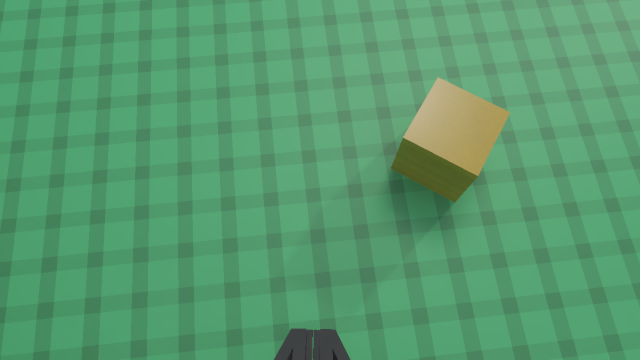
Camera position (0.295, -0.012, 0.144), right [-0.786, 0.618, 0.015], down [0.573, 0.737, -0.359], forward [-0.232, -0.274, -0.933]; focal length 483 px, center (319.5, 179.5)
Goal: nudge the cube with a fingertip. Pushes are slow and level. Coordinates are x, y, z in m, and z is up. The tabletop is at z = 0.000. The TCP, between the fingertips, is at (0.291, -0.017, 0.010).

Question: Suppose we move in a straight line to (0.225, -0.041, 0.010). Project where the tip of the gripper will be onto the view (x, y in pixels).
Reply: (434, 135)

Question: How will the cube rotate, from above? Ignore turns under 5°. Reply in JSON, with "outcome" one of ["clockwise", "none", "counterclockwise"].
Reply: {"outcome": "clockwise"}

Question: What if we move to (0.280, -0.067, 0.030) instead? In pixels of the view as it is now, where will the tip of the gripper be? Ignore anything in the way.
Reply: (229, 148)

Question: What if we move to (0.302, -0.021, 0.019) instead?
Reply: (268, 355)

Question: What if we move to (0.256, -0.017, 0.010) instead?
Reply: (412, 258)

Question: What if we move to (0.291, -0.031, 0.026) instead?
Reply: (277, 289)
